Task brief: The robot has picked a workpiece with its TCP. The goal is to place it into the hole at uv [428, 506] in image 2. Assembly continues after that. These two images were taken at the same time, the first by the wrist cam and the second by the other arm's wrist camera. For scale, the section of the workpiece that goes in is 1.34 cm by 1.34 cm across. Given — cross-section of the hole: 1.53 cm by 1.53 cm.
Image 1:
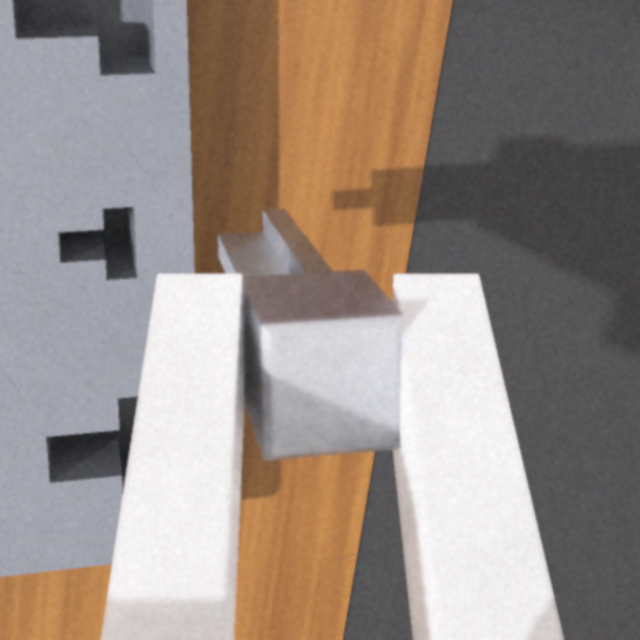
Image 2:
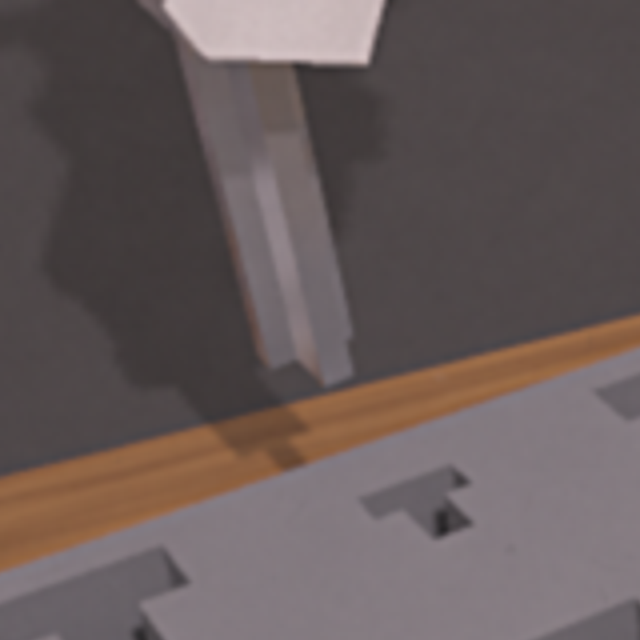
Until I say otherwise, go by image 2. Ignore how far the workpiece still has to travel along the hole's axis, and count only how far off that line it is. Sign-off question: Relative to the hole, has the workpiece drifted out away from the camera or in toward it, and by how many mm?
Out away from the camera, 27.4 mm

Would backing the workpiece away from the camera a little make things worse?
Yes

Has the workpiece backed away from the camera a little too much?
Yes

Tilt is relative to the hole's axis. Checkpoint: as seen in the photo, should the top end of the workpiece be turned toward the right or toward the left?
right

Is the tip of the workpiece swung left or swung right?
It's swung right.

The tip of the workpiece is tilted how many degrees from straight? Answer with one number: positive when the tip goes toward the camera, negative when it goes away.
-3°

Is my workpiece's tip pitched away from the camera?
Yes.

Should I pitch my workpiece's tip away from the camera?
No.

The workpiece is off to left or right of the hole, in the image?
Left
